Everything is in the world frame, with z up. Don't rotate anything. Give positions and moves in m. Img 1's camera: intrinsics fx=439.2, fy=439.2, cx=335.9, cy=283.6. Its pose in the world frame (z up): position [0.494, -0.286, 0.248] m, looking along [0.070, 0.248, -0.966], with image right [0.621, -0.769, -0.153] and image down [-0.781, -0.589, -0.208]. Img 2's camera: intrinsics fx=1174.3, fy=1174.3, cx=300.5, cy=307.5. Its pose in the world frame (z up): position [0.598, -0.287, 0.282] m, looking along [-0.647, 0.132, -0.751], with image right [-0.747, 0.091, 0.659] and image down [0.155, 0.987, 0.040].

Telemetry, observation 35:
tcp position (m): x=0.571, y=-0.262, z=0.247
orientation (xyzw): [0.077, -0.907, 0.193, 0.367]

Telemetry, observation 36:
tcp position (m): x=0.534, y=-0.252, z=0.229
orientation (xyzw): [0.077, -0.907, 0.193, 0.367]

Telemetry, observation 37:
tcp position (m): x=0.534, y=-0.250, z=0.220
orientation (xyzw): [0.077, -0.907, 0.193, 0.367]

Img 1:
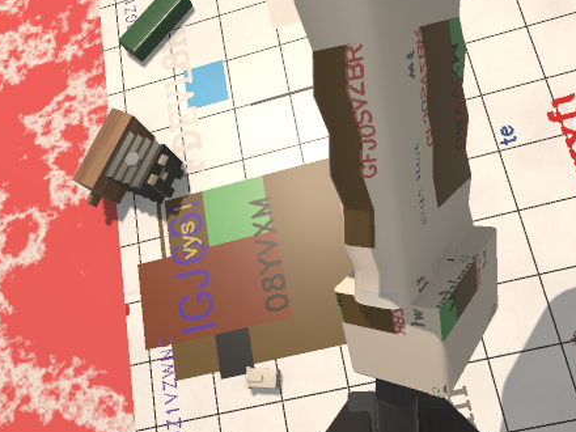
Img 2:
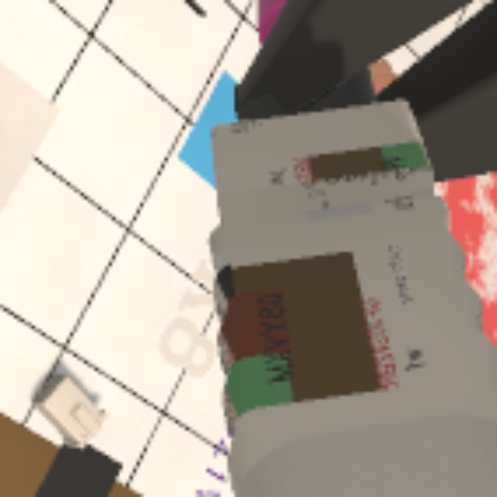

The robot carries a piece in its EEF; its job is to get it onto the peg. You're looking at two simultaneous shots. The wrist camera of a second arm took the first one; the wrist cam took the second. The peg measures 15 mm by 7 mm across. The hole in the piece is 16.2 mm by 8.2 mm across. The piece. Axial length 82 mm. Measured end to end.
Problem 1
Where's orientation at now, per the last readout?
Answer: [0.077, -0.907, 0.193, 0.367]
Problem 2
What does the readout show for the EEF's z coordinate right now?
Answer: 0.220
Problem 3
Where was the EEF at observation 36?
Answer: x=0.534, y=-0.252, z=0.229
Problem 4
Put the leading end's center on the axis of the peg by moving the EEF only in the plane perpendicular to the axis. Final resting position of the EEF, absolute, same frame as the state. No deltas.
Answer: x=0.531, y=-0.246, z=0.220
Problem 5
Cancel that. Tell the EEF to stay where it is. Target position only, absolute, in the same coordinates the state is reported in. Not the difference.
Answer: x=0.534, y=-0.250, z=0.220
